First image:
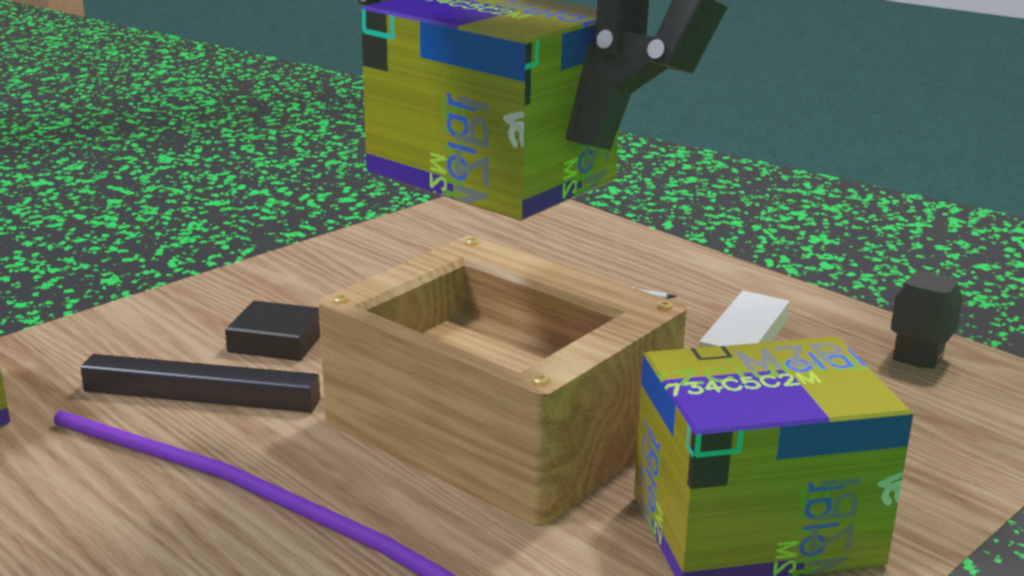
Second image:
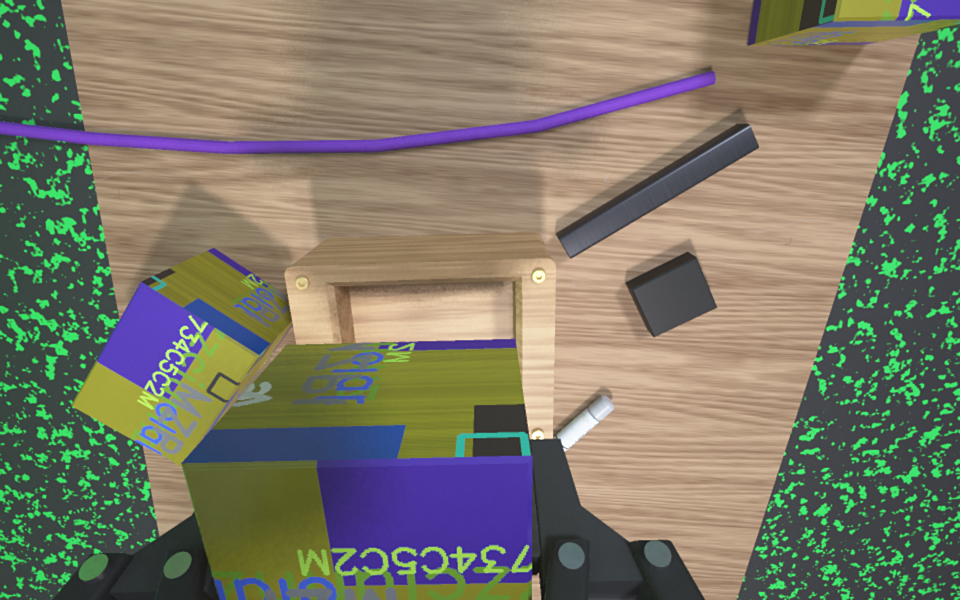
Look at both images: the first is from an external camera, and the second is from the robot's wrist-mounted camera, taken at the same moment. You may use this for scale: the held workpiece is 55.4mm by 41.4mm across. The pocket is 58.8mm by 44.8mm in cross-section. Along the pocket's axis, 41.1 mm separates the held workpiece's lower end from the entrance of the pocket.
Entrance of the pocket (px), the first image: (489, 308)
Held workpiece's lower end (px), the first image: (490, 177)
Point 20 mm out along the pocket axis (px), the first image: (489, 245)
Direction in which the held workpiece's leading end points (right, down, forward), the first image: [-0.02, 0.91, 0.42]
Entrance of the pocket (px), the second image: (428, 349)
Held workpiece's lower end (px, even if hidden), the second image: (408, 414)
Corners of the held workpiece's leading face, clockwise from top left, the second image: (291, 346), (512, 340), (513, 476), (314, 480)
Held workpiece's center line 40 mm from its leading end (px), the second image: (376, 535)
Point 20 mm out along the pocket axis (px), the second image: (421, 378)
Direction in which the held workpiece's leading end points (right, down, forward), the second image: [0.01, -0.33, 0.94]
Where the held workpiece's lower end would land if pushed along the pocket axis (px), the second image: (424, 346)
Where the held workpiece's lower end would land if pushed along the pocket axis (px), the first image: (489, 311)

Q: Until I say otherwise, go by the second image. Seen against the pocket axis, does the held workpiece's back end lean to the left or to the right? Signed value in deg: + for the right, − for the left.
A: 0

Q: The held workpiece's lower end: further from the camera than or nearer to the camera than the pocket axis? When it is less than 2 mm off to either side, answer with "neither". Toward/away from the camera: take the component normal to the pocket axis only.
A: neither

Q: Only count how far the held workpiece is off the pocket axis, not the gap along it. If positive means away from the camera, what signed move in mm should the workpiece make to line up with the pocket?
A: +0.6 mm

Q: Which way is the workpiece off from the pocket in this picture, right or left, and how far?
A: Left, 1.4 mm

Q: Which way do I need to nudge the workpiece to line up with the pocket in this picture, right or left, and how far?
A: Right, 1.4 mm
